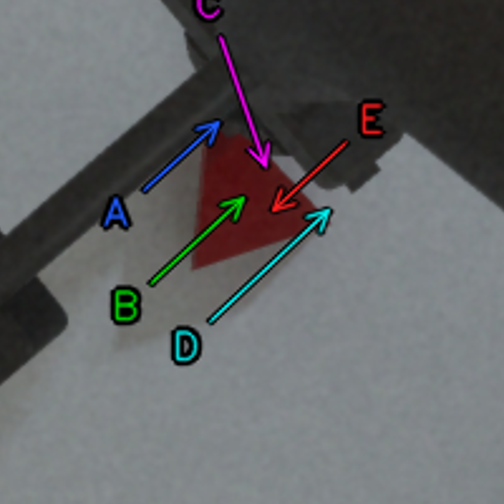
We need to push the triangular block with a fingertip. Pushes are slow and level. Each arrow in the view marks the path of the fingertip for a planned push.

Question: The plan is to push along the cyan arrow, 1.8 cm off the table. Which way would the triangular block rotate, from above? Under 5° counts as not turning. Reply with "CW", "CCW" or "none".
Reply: CCW
